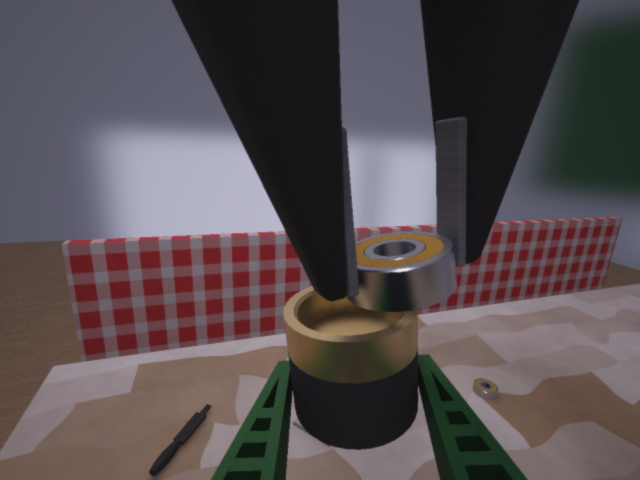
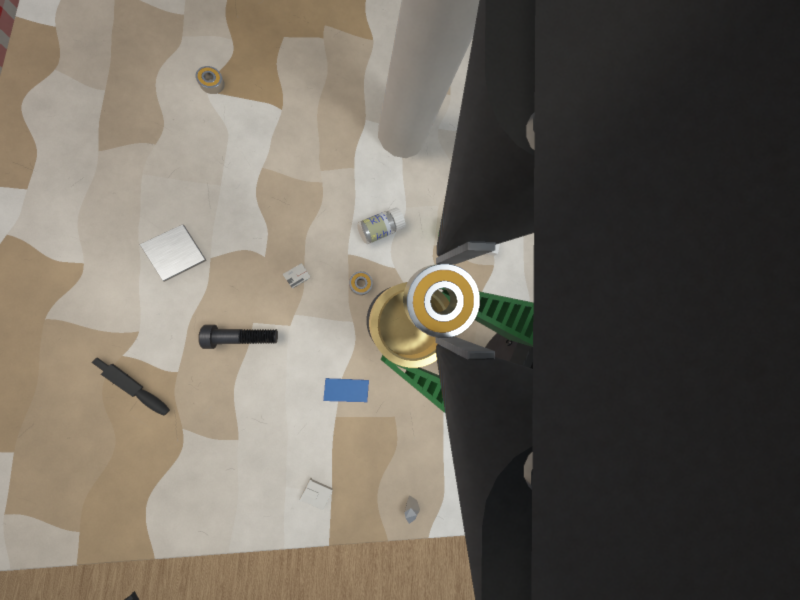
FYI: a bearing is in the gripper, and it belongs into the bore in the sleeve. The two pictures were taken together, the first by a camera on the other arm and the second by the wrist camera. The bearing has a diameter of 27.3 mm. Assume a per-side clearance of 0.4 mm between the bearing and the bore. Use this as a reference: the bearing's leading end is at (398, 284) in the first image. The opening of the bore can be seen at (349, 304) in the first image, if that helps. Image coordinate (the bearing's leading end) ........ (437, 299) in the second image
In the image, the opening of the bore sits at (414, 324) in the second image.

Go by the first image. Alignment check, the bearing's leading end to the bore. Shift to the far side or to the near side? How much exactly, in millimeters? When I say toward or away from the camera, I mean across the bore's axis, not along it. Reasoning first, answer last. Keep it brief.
The first image: leading end at (398, 284), bore at (349, 304)
The second image: leading end at (437, 299), bore at (414, 324)
Let g be the gap along the axis, d the offset away from the first image's camera, and s the offset to the right in the first image
s ≈ 12.8 mm
In the first image it looks 4.4 mm out along the axis: 0.89 g + 0.45 d - 0.03 s = 4.4
In the second image it looks 5.8 mm out along the axis: 0.22 g - 0.95 d + 0.22 s = 5.8
Solving: g = 6.2 mm, d = -1.7 mm
So: 1.7 mm to the far side
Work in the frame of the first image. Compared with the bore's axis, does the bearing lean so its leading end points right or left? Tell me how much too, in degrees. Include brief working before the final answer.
Leading end at (398, 284)
10 mm back along its center line: (394, 247)
If it were straight, that would be at (397, 246)
The difference has a component of 4.0 px left
At about 4.2 px/mm, that's 4.0 / 4.2 = 1.0 mm
Its back end leans asin(1.0 / 10) = 6° that way, so its leading end points right
So: 6 degrees right
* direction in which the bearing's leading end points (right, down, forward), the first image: [0.18, 0.94, 0.28]
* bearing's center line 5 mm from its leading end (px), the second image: (440, 300)
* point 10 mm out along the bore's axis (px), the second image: (419, 326)
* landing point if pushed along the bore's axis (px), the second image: (432, 299)
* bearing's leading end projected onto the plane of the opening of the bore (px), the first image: (399, 307)
